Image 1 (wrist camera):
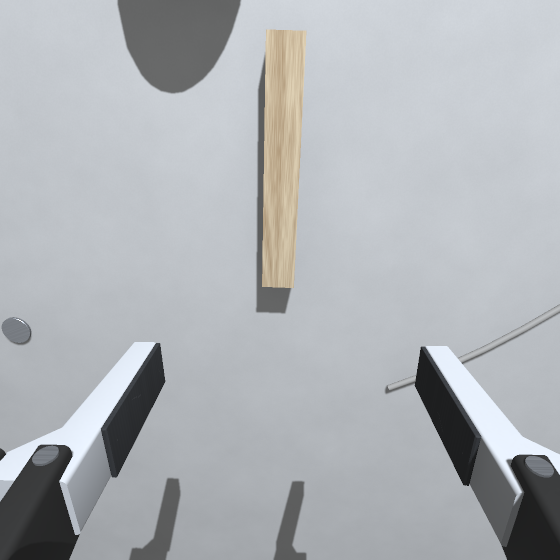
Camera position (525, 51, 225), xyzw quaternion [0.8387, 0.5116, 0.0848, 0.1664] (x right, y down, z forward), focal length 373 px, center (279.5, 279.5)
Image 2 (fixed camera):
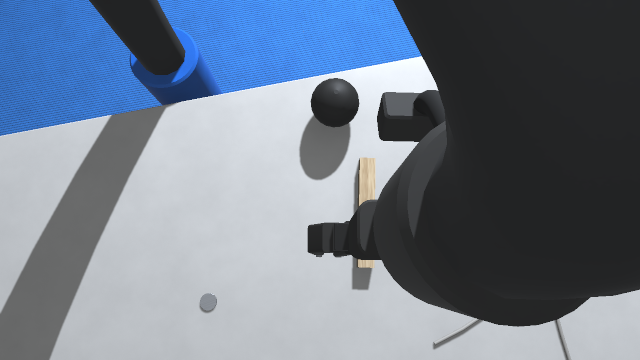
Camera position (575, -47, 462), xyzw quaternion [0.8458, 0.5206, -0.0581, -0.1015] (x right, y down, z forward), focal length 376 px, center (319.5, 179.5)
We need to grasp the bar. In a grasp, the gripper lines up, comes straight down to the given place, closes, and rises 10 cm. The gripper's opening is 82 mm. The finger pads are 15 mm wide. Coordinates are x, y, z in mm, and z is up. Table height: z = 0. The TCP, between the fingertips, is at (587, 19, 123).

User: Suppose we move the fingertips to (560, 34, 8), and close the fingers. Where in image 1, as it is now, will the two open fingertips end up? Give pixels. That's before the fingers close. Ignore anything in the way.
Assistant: (221, 205) and (363, 206)

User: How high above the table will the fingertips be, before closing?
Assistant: 8 mm

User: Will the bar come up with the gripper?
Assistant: Yes
